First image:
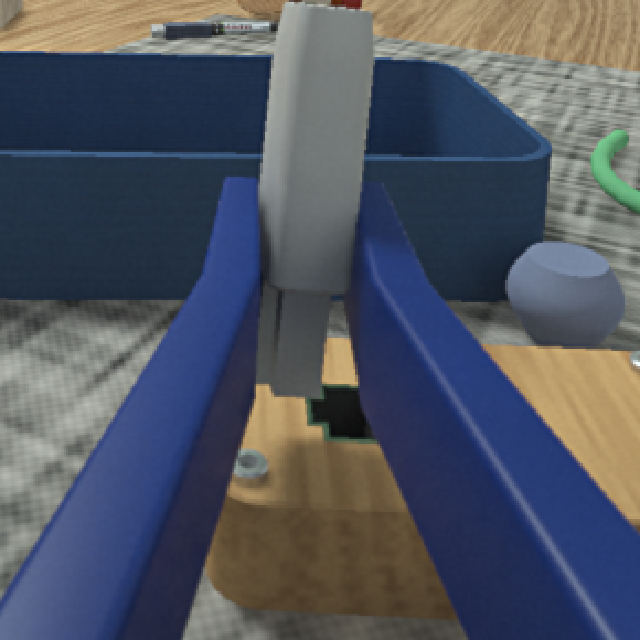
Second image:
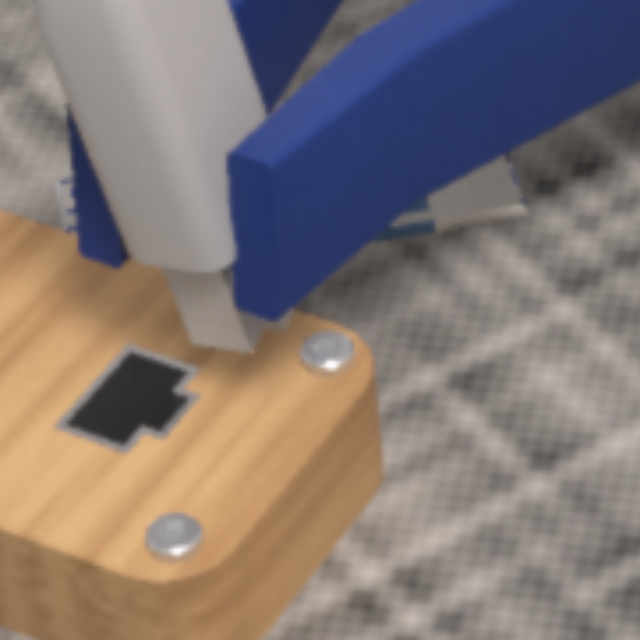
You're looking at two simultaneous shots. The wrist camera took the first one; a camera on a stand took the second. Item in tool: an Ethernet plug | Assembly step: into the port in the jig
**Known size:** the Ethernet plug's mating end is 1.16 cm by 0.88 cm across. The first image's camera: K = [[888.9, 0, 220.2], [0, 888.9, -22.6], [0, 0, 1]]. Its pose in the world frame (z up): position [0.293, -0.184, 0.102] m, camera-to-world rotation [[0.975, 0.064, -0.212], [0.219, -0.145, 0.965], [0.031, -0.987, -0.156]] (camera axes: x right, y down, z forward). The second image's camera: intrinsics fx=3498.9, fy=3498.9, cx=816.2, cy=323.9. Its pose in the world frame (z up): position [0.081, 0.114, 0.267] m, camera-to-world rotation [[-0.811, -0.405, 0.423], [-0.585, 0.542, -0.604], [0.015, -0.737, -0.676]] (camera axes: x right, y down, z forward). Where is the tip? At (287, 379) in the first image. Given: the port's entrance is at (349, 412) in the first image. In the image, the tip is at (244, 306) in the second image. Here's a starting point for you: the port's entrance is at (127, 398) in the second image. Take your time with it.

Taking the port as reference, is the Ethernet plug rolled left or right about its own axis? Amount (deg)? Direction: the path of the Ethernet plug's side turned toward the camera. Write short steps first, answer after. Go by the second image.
Across its tip, its midline runs from (205, 301) to (283, 312)
Matched to the port, that would run from (207, 296) to (280, 317)
So it's rolled about 8° right
Answer: 8° right
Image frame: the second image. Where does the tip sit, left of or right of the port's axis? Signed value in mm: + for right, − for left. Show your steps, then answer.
Tip at (244, 306), port at (127, 398)
Gap along the axis ≈ 10.2 mm
Pushed straight in, it lands at (253, 379)
Its miss has a component of 127.5 px right
Scale that way ≈ 9.81 px/mm
Offset = 127.5 / 9.81 = 13.0 mm
Answer: 13.0
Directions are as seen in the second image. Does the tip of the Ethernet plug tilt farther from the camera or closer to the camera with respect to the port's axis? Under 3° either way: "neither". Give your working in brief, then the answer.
Tip at (244, 306)
30 mm back along its center line: (167, 103)
If it were straight, that would be at (214, 75)
The difference has a component of 17.5 px closer to the camera
At about 6.49 px/mm, that's 17.5 / 6.49 = 2.7 mm
Its upper end leans asin(2.7 / 30) = 5° that way, so its tip points farther from the camera
Answer: Farther
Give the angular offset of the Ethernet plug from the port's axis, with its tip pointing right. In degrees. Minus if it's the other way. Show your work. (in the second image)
Tip at (244, 306)
30 mm back along its center line: (167, 103)
If it were straight, that would be at (214, 75)
The difference has a component of 50.3 px left
At about 10.59 px/mm, that's 50.3 / 10.59 = 4.7 mm
Its upper end leans asin(4.7 / 30) = 9° that way, so its tip points right
Answer: 9
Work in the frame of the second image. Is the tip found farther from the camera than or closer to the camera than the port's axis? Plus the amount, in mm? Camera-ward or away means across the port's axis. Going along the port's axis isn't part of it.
0.0 mm
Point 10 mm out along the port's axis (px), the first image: (353, 351)
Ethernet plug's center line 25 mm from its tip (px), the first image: (306, 203)
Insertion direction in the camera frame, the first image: [-0.03, 0.99, 0.16]
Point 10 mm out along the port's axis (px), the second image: (115, 327)
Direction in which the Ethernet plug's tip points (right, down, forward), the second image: [0.12, 0.64, 0.76]
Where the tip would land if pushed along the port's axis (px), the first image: (284, 444)
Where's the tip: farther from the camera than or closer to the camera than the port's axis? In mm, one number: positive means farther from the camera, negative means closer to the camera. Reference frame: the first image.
-9.1
